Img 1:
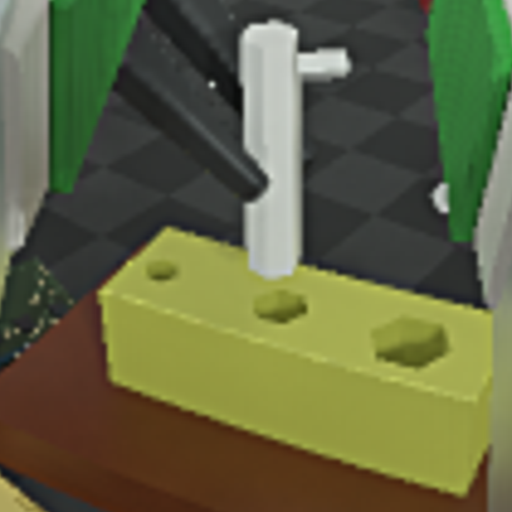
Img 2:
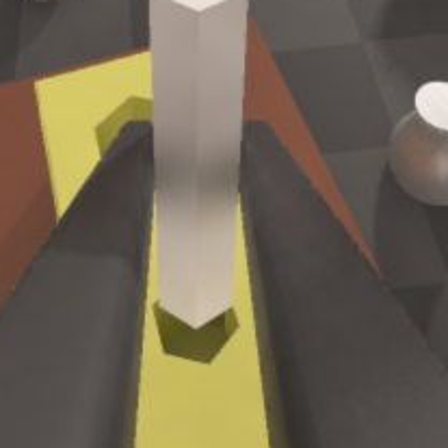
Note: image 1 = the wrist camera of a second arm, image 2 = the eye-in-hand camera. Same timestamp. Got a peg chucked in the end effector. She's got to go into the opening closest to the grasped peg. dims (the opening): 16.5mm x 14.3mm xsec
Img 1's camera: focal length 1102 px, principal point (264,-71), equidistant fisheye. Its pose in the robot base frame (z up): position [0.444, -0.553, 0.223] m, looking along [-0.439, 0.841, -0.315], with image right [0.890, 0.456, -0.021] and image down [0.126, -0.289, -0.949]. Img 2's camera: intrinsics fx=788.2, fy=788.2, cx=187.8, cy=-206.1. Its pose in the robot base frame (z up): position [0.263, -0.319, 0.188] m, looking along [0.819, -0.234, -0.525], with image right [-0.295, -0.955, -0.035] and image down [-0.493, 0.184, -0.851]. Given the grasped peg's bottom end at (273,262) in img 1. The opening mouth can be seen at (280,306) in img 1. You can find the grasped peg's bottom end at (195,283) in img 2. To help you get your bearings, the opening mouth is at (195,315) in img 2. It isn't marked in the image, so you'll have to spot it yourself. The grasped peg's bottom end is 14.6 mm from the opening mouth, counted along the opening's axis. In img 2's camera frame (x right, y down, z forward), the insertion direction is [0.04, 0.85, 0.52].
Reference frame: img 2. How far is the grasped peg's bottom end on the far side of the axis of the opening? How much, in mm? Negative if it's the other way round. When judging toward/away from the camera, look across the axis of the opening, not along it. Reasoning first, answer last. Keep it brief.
Img 2: tip at (195,283), opening at (195,315)
Img 1: tip at (273,262), opening at (280,306)
Let g be the gap along the axis, d the offset away from img 2's camera, and s the offset to the right in img 2
s ≈ 0.4 mm
In img 2 it looks 4.5 mm out along the axis: 0.42 g + 0.91 d = 4.5
In img 1 it looks 12.0 mm out along the axis: 0.79 g - 0.41 d - 0.47 s = 12.0
Solving: g = 14.5 mm, d = -1.8 mm
So: -1.8
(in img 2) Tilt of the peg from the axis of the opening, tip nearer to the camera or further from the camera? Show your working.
Tip at (195,283)
50 mm back along its center line: (197,80)
If it were straight, that would be at (184,93)
The difference has a component of 12.1 px further from the camera
At about 6.06 px/mm, that's 12.1 / 6.06 = 2.0 mm
Its tail end leans asin(2.0 / 50) = 2° that way, so its tip points nearer to the camera
So: nearer
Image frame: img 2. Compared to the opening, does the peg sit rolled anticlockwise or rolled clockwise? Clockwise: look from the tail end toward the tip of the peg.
clockwise
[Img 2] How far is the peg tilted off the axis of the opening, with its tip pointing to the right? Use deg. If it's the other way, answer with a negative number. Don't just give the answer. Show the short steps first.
Tip at (195,283)
50 mm back along its center line: (197,80)
If it were straight, that would be at (184,93)
The difference has a component of 13.5 px to the right
At about 7.22 px/mm, that's 13.5 / 7.22 = 1.9 mm
Its tail end leans asin(1.9 / 50) = 2° that way, so its tip points to the left
So: -2
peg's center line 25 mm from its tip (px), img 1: (272,188)
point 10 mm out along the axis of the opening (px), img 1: (279,277)
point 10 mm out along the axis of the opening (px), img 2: (193,287)
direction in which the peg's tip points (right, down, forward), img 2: [0.00, 0.87, 0.49]
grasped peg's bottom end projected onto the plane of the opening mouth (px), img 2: (198,326)
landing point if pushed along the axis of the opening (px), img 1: (274,304)
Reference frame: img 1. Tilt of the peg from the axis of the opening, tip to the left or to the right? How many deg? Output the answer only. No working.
0 degrees
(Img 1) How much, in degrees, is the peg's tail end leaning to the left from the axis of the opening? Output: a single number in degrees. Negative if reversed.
0
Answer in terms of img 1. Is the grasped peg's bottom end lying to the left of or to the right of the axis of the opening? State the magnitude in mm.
1.6 mm left
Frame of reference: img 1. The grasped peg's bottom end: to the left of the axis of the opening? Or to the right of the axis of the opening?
left
